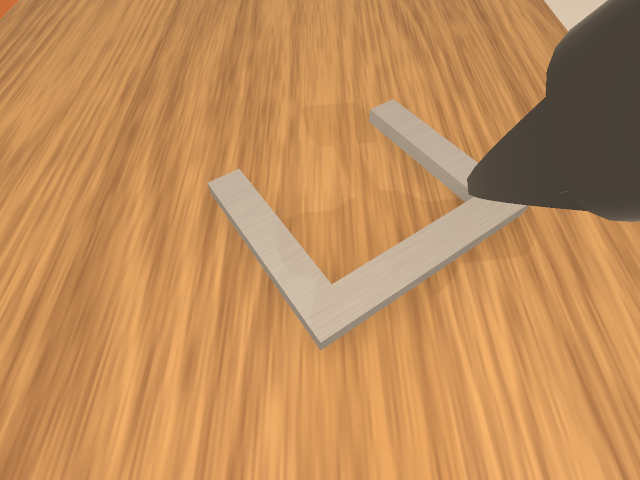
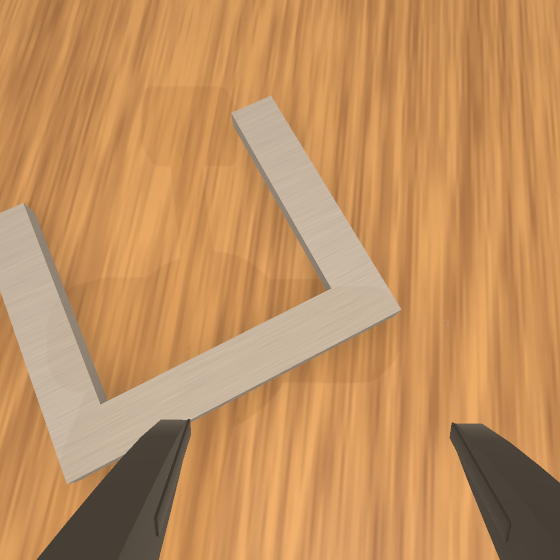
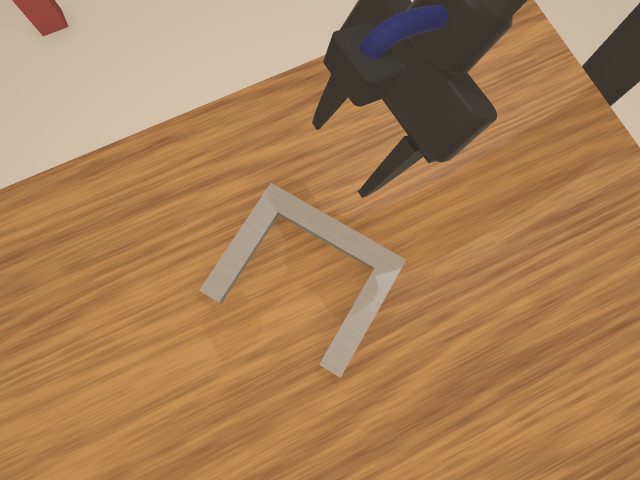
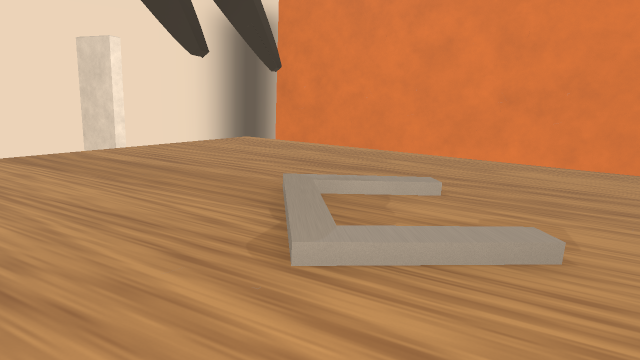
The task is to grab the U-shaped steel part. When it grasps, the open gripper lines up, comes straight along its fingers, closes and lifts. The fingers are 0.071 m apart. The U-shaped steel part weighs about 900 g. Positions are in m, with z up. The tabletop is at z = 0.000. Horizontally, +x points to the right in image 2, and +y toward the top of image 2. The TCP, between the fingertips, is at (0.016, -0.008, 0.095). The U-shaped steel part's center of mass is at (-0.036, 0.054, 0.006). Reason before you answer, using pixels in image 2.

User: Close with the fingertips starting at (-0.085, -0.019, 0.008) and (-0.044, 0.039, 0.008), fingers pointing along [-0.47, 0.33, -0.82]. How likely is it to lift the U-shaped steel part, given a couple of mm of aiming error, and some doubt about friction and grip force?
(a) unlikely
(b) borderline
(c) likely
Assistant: Open fingertips: (79, 454) and (178, 325)
Their height above the table: 0.008 m
Way in: a finger hits the U-shaped steel part at (84, 463).
Answer: a
